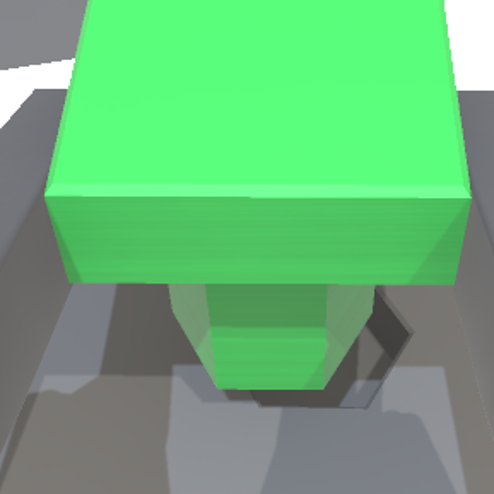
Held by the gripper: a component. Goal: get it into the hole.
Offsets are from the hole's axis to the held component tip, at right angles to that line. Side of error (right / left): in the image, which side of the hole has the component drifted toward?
Left

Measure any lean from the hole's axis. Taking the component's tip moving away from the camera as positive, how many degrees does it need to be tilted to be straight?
-3°

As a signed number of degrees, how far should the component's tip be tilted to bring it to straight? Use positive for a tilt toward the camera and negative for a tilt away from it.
+3°

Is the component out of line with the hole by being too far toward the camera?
Yes
